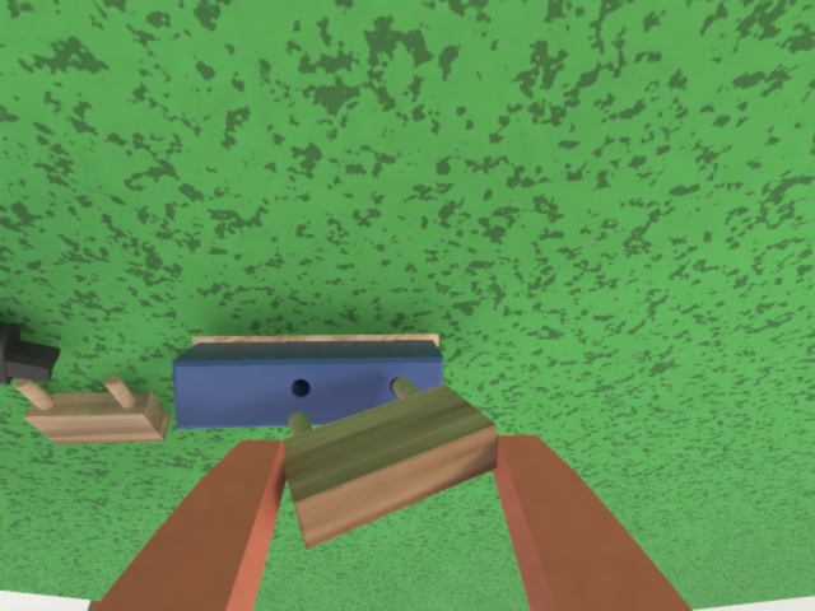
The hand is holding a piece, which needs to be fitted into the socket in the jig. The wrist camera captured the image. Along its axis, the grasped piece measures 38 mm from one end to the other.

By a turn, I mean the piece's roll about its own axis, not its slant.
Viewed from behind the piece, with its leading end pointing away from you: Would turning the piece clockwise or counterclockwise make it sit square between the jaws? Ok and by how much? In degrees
10° clockwise

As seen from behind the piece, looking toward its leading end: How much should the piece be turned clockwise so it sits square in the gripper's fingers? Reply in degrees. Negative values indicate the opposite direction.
10

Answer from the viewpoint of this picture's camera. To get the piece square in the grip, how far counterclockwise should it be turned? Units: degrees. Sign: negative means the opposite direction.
-10
